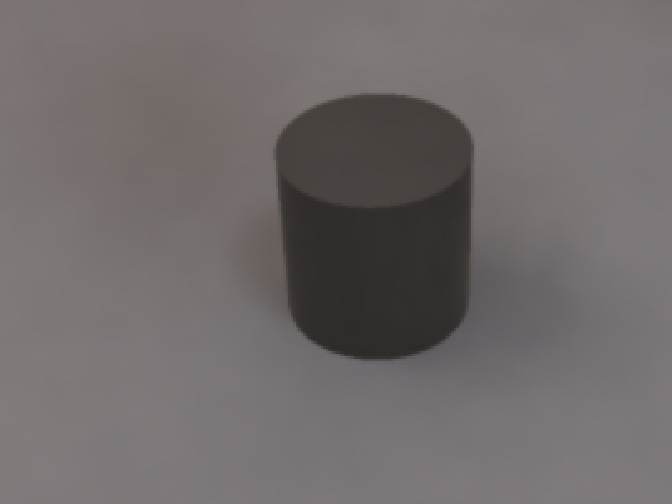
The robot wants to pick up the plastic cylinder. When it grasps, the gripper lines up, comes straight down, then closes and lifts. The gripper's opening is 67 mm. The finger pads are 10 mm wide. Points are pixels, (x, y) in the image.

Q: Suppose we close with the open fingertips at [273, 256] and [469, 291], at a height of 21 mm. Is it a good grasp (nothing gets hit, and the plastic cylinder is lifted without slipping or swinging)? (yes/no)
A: yes
